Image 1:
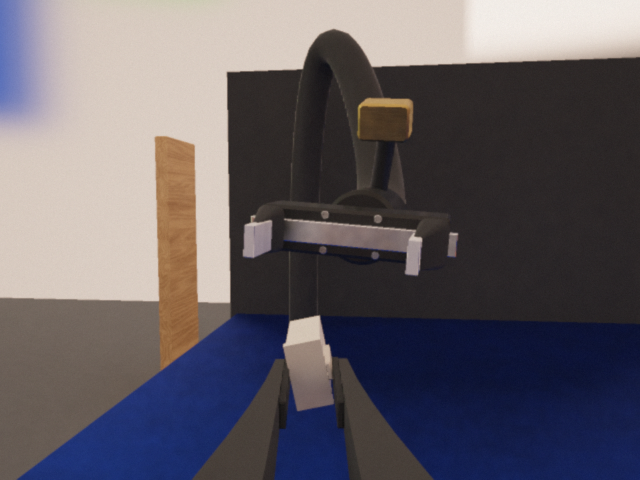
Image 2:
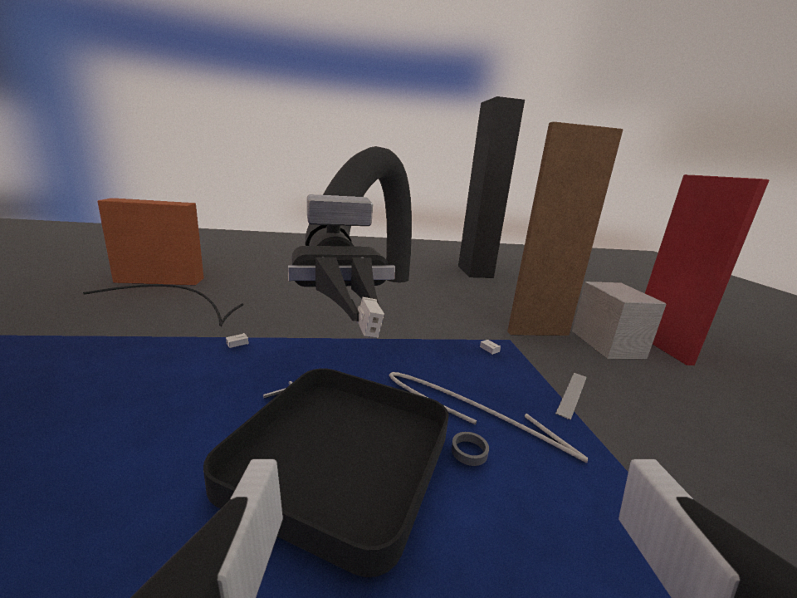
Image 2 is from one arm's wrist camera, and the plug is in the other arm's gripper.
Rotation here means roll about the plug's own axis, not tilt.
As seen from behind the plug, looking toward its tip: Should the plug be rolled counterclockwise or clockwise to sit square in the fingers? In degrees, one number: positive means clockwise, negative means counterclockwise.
11

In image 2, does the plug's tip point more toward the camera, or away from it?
Toward

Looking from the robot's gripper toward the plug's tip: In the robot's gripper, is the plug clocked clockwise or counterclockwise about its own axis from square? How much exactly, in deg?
Counterclockwise, 11°
